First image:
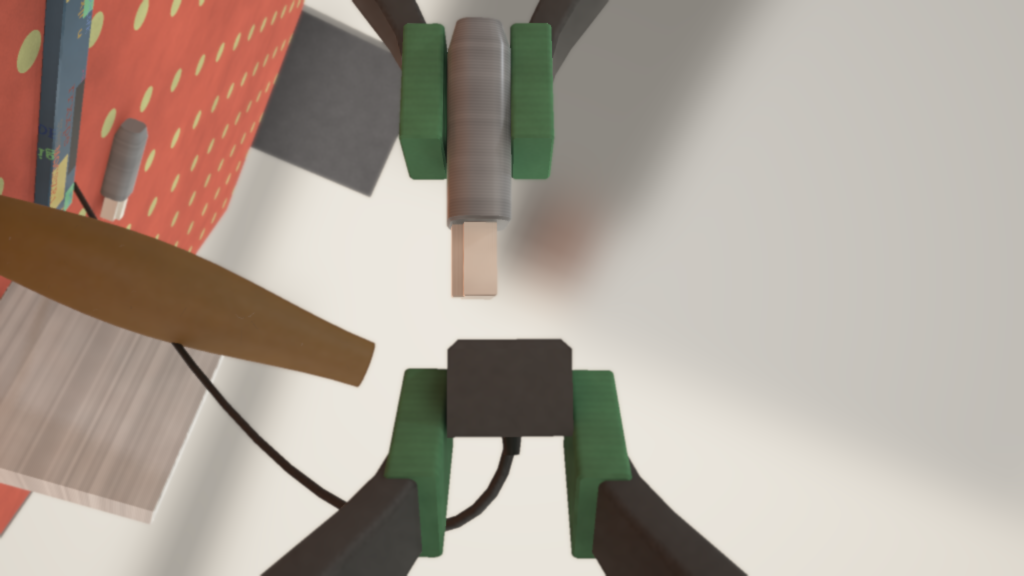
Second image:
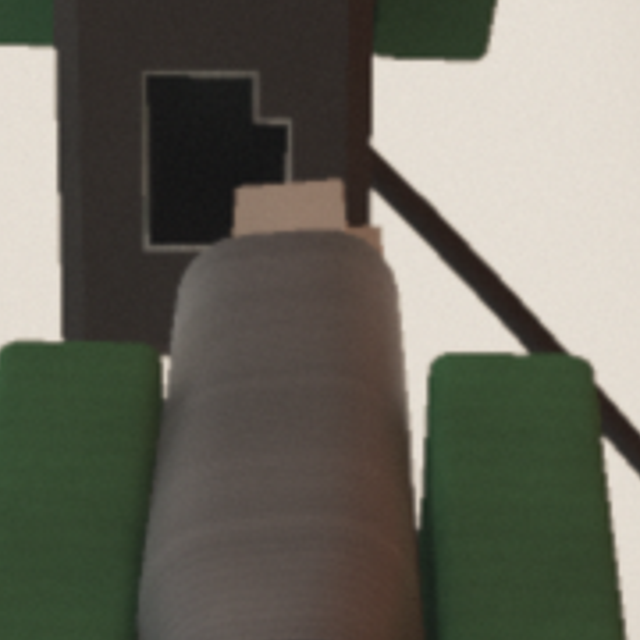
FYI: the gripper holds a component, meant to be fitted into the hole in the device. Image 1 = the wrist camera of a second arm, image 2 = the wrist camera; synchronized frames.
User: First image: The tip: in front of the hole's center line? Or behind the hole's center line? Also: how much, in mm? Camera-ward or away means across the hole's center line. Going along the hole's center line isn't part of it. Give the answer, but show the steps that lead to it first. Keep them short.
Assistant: The first image: tip at x=478, y=297, hole at x=511, y=340
The second image: tip at x=298, y=267, hole at x=200, y=161
Let g be the gap along the axis, d the offset away from the first image's camera, and s the offset to the right in the first image
s ≈ -6.6 mm
In the first image it looks 8.9 mm out along the axis: 1.0 g - 0.02 d = 8.9
In the second image it looks 5.9 mm out along the axis: 0.36 g + 0.93 d + 0.11 s = 5.9
Solving: g = 9.0 mm, d = 3.7 mm
Answer: 3.7 mm behind
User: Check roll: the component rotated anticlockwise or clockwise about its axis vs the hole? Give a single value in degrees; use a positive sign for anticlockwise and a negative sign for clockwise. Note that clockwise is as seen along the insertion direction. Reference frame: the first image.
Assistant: 6
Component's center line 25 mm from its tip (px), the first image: x=478, y=178
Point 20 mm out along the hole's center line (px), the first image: x=510, y=241
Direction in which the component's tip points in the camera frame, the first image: [0.01, 1.00, -0.09]
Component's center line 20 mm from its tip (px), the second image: x=294, y=405
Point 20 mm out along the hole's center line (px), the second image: x=185, y=281
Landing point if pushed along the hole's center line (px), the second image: x=299, y=214
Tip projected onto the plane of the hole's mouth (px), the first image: x=478, y=341
